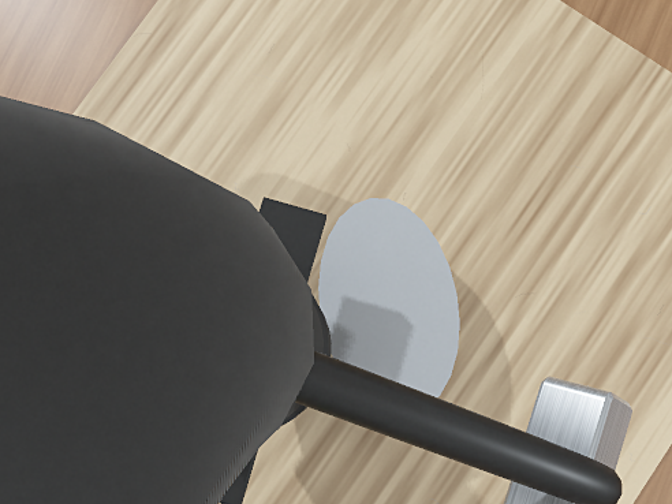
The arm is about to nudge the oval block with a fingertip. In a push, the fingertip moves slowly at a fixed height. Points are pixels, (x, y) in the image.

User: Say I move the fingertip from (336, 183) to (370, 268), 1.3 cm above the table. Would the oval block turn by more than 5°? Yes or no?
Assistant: No
